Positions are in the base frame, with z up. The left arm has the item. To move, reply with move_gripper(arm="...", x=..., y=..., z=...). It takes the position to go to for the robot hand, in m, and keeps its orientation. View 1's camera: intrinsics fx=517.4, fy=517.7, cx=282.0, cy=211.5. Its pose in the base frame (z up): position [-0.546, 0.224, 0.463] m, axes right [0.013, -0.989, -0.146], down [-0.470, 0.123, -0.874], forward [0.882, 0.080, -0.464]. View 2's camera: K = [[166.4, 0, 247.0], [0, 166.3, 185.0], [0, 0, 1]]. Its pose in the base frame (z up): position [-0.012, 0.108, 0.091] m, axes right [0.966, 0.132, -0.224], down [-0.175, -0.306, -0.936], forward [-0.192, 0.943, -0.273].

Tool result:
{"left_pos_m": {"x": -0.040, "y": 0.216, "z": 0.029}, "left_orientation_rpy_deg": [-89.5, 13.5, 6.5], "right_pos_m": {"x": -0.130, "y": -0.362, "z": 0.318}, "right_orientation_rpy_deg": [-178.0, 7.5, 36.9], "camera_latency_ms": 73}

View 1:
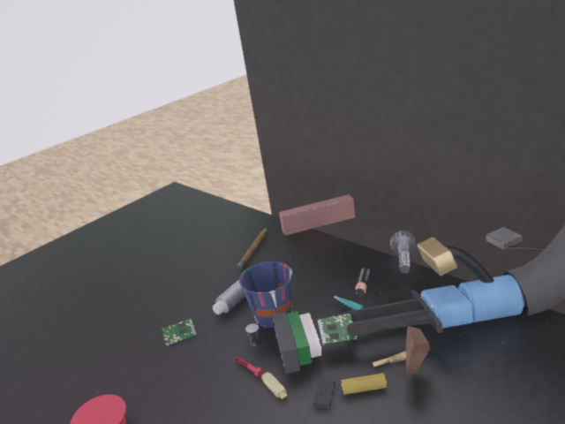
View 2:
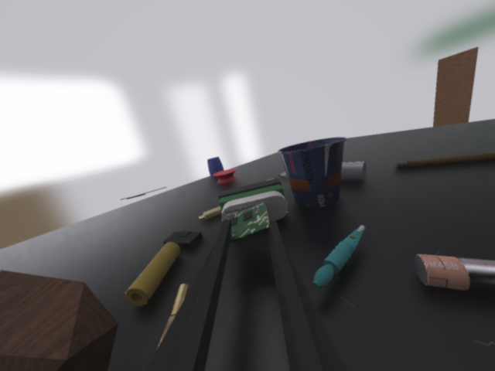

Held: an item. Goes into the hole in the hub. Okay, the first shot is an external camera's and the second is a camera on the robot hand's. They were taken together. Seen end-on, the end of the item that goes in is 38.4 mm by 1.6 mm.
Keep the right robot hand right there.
move_gripper(arm="right", x=-0.130, y=-0.362, z=0.318)
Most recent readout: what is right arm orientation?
[-178.0, 7.5, 36.9]
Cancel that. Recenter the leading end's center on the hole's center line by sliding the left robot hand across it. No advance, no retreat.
move_gripper(arm="left", x=-0.040, y=0.216, z=0.028)
